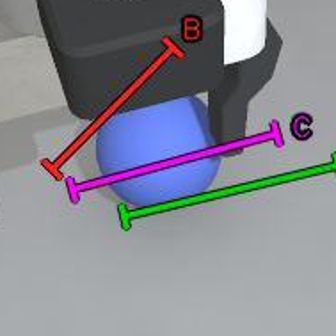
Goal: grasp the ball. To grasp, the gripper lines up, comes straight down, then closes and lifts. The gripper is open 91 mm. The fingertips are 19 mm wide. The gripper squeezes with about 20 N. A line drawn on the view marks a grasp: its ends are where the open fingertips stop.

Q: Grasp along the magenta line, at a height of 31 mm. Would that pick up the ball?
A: Yes
